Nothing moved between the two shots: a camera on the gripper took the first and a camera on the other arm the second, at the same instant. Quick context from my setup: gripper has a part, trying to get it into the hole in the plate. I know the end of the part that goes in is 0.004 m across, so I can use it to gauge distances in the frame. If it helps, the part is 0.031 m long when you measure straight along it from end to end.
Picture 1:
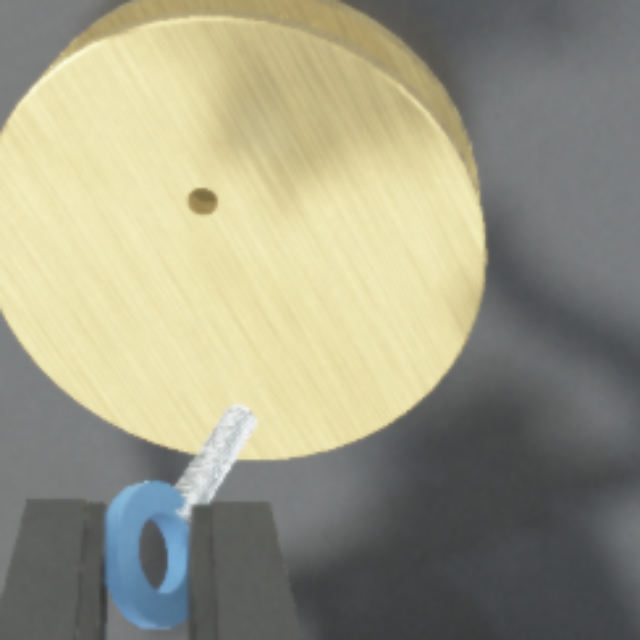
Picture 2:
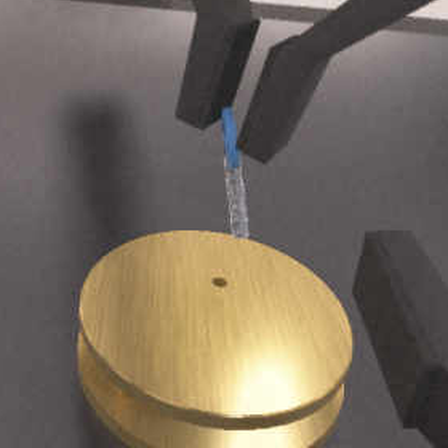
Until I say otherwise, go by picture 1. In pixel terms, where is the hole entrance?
(202, 201)

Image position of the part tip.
(241, 417)

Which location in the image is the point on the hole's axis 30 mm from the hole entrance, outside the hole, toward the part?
(157, 324)

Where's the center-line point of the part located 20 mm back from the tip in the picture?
(170, 527)

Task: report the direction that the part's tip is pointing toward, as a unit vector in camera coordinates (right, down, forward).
[0.43, -0.42, 0.79]

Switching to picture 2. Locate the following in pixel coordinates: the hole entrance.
(219, 282)

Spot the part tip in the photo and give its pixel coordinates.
(240, 235)

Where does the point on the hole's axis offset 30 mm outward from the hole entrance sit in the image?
(231, 185)

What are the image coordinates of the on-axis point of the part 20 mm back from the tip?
(231, 155)

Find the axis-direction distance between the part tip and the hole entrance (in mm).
26.1

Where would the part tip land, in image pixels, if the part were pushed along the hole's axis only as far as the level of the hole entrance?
(228, 326)

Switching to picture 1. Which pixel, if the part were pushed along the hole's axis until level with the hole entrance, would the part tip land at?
(266, 301)

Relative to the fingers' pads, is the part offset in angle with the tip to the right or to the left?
right

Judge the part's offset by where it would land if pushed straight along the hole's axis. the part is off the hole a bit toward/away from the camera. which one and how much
away, 12.5 mm

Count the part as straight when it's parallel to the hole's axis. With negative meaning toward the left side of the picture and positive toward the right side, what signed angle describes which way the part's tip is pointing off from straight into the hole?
+13°

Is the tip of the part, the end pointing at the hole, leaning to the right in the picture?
Yes

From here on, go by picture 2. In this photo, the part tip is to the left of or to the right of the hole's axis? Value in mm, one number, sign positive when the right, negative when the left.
3.7
